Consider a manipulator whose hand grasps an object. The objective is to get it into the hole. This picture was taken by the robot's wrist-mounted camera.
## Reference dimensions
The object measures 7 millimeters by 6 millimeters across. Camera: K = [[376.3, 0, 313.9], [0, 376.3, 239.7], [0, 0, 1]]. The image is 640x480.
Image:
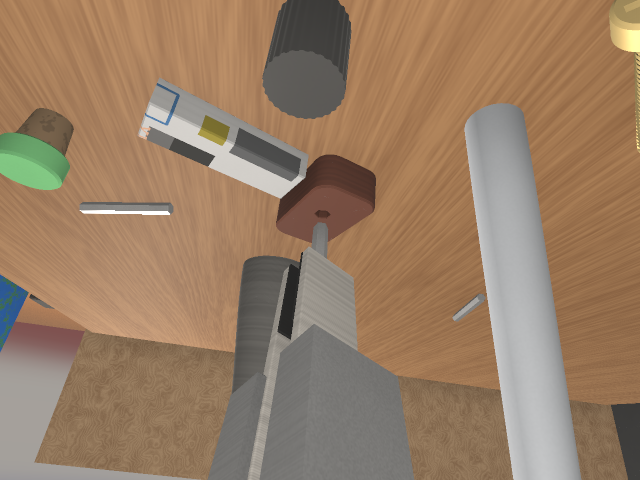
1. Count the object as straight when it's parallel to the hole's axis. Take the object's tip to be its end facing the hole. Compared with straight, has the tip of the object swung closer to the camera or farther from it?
farther
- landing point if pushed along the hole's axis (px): (322, 214)
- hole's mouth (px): (322, 214)
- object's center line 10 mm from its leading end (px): (320, 239)
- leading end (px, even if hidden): (320, 227)
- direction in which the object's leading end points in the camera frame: [0.05, -0.53, 0.84]
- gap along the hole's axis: 7 mm
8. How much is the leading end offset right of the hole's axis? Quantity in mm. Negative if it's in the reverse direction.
0
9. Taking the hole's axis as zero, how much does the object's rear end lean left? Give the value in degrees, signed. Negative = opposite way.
-1.1
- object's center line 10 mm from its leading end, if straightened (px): (318, 246)
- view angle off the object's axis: 30.4°
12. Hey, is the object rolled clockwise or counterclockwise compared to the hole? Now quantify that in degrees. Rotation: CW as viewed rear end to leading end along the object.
Hard to tell from this view: probably between 25.0° clockwise and 6.0° counterclockwise. A closer look or another angle would help.
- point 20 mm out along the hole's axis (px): (318, 252)
